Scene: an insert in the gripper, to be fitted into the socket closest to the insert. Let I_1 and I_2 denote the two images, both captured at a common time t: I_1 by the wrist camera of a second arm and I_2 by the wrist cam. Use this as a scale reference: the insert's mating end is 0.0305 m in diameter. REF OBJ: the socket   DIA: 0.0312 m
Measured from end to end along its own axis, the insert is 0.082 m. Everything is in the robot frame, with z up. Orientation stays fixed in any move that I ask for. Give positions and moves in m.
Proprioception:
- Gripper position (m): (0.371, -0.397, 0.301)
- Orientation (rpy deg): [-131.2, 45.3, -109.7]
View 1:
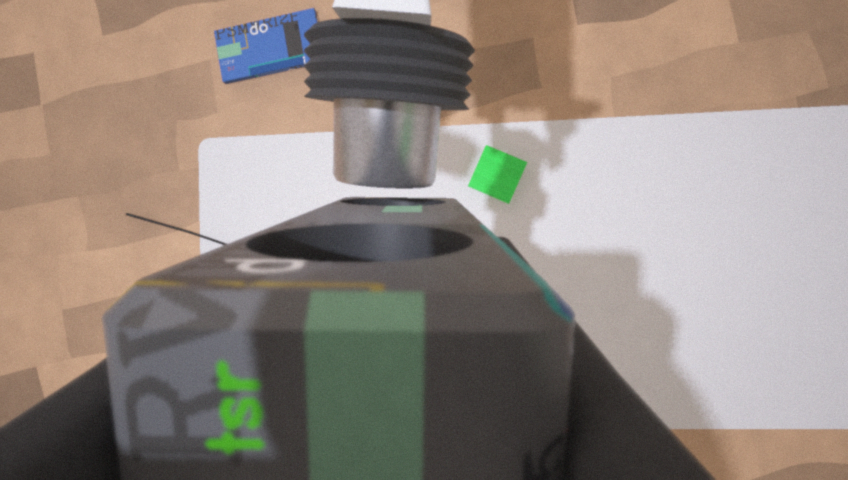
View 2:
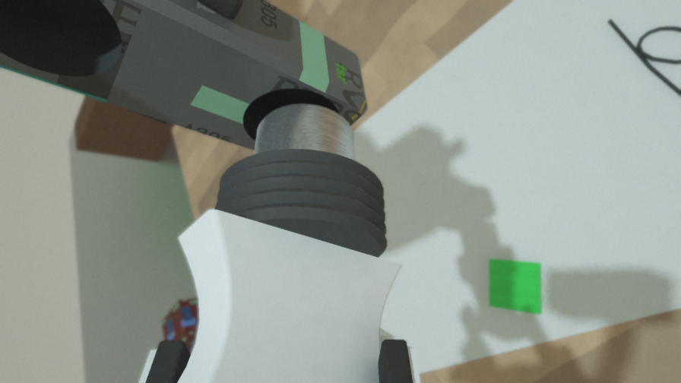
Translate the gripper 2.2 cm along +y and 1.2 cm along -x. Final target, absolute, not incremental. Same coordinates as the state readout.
(0.359, -0.375, 0.301)
